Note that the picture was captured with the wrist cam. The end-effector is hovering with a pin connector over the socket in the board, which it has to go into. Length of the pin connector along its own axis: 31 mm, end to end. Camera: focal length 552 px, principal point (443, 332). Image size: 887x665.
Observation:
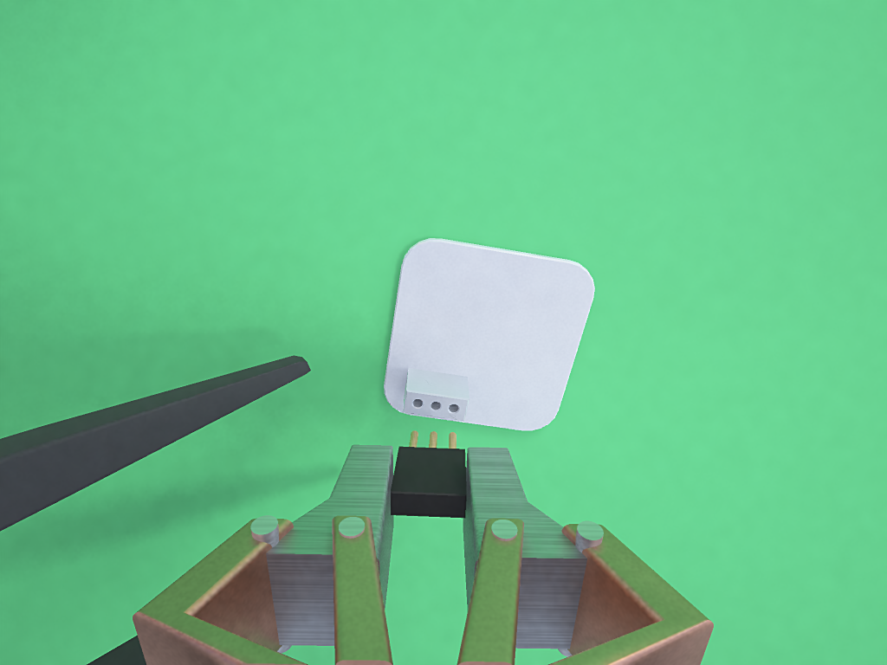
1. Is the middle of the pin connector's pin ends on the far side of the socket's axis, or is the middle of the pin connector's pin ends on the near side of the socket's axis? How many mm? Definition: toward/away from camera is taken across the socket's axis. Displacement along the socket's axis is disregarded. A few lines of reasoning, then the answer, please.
Tip at (433, 434), socket at (435, 406)
Gap along the axis ≈ 9.0 mm
Pushed straight in, it lands at (433, 415)
Its miss has a component of 9.3 px to the far side
Scale that way ≈ 3.0 px/mm
Offset = 9.3 / 3.0 = 3.1 mm
Answer: Far side, 3.1 mm
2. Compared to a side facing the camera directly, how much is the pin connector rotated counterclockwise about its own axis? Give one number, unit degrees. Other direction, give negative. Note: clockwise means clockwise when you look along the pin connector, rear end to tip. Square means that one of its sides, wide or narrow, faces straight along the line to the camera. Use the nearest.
3
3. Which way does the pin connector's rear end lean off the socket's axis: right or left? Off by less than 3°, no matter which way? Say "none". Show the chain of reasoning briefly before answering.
Tip at (433, 434)
30 mm back along its center line: (428, 503)
If it were straight, that would be at (432, 516)
The difference has a component of 4.3 px left
At about 4.62 px/mm, that's 4.3 / 4.62 = 0.9 mm
Its rear end leans asin(0.9 / 30) = 2° that way, so its tip points right
Answer: none
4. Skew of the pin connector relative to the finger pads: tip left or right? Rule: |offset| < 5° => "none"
none
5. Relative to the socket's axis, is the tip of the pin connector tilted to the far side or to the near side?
Far side
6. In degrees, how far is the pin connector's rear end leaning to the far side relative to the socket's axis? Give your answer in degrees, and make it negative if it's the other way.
-7
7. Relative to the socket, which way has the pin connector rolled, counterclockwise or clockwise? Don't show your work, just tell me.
Counterclockwise
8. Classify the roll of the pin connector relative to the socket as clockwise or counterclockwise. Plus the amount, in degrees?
Counterclockwise, 8°
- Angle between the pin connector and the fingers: 7°
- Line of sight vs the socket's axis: 33°
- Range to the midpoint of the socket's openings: 15.5 cm
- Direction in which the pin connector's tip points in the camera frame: [0.02, -0.32, 0.95]
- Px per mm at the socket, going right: 3.6
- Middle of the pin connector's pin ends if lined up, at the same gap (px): (435, 425)
